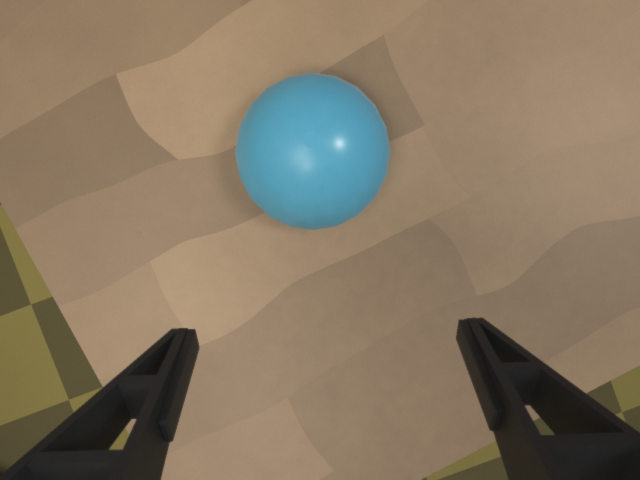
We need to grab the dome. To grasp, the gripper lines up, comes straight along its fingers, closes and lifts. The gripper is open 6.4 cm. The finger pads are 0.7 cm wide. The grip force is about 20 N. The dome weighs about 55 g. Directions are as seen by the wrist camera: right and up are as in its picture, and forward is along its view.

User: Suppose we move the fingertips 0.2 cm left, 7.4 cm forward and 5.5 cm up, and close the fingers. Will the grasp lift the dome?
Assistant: No.

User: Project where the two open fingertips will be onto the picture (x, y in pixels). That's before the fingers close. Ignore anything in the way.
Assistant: [240, 164] and [397, 158]

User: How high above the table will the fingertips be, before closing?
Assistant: 2.7 cm

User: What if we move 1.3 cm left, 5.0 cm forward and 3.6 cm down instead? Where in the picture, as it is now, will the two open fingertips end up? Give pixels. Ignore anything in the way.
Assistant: [197, 410] and [378, 404]
